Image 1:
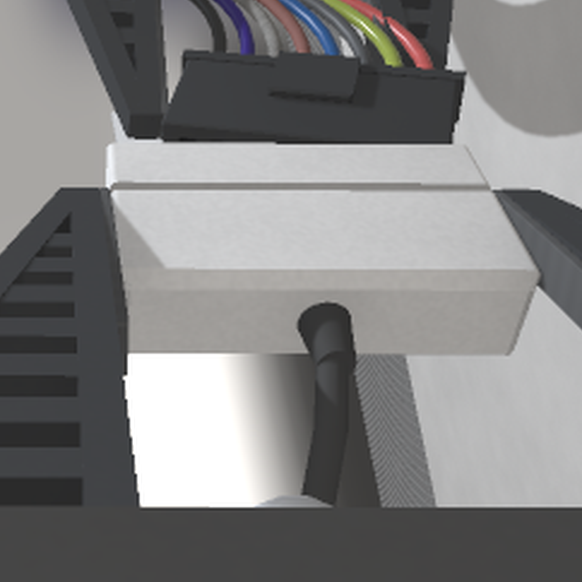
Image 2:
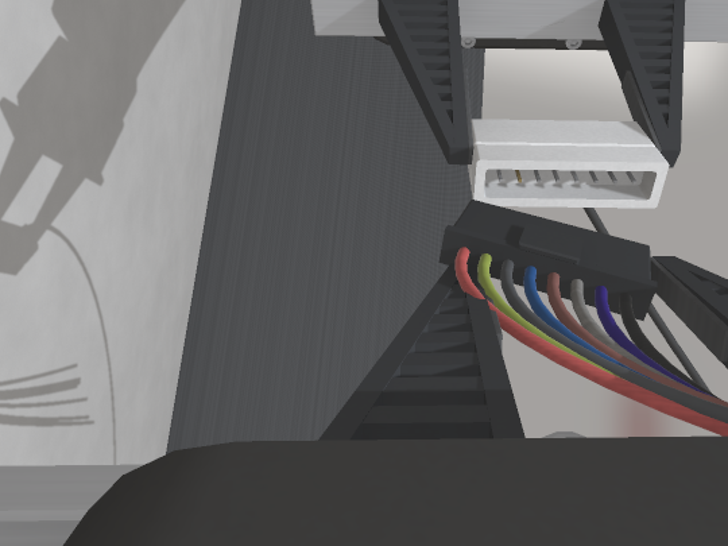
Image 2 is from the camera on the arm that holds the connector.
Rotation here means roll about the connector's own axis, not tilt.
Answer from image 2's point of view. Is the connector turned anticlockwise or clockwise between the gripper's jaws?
Clockwise
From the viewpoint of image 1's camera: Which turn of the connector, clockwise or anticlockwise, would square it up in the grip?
Clockwise
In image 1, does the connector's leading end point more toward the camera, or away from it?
Toward
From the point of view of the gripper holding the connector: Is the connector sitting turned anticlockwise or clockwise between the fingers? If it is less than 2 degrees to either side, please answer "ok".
Clockwise
